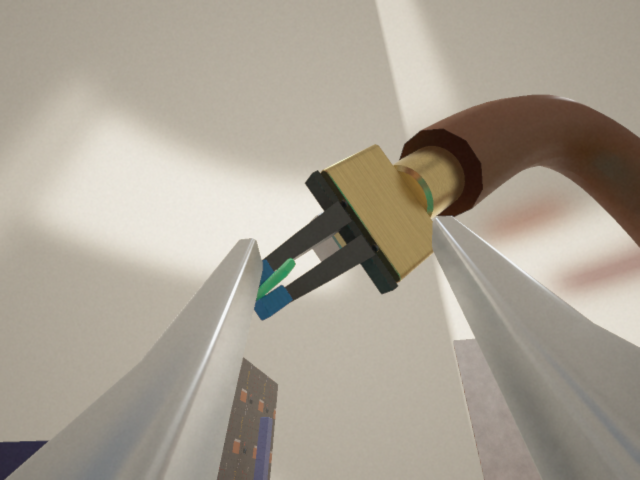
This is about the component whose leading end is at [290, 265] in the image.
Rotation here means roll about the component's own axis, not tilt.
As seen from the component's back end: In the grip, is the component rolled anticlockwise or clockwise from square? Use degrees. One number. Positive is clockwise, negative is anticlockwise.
17
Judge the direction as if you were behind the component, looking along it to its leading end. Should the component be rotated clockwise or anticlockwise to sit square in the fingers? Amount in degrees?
17° anticlockwise
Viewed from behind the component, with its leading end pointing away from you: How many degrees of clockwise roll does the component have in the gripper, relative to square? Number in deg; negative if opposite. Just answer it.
17
